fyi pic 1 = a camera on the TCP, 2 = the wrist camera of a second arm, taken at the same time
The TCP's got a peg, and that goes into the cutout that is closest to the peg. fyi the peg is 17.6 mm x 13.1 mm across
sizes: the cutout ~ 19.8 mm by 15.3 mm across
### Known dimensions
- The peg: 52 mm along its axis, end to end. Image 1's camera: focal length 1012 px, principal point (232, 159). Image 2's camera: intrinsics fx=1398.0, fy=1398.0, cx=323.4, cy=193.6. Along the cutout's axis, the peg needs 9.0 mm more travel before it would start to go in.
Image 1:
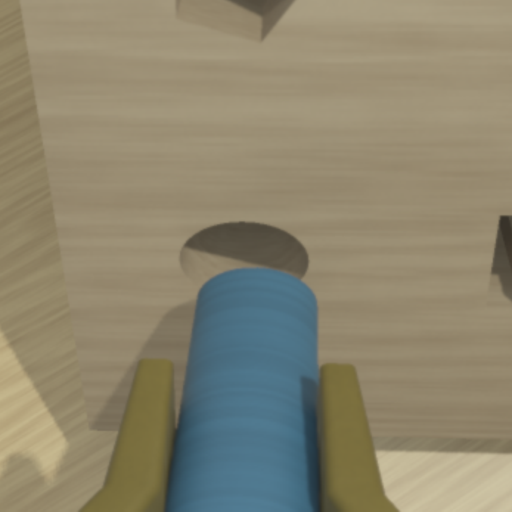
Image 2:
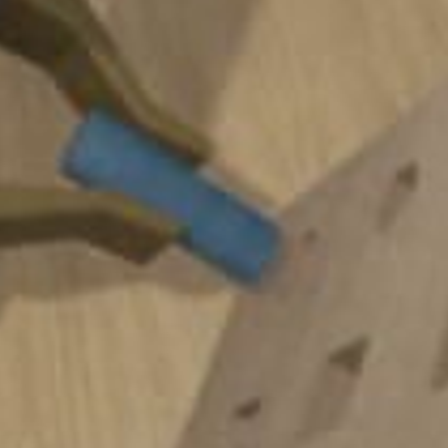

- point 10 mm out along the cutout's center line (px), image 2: (261, 245)
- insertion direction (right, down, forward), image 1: [0.05, -0.57, 0.82]
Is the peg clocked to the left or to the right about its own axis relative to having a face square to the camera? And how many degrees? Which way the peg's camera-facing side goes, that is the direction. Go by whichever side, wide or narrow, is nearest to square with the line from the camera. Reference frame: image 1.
left, 2°
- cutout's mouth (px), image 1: (243, 261)
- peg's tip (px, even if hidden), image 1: (257, 301)
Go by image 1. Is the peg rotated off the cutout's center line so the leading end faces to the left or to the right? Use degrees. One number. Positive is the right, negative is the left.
+1
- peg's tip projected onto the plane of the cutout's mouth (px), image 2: (293, 273)
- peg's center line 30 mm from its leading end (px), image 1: (245, 457)
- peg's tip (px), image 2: (261, 255)
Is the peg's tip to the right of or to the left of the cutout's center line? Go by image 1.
right
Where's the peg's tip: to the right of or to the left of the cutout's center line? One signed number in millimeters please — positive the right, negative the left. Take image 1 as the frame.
+2.3
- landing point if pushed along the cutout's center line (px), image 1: (258, 261)
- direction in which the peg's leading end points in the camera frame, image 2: [0.79, 0.51, 0.33]
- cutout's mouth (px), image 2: (296, 265)
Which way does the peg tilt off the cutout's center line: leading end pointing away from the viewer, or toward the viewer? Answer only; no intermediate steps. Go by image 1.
away
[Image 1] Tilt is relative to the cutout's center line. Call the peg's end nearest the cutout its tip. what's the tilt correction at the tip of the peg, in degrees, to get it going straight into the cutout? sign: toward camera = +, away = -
+5°
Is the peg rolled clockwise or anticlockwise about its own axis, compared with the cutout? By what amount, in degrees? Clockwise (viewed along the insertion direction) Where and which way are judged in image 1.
clockwise, 2°
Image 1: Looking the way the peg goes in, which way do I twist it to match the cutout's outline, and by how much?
Counterclockwise, 2°
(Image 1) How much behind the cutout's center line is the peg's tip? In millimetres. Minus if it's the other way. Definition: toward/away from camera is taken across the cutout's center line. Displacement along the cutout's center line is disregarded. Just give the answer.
-0.1
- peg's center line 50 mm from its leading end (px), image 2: (82, 144)
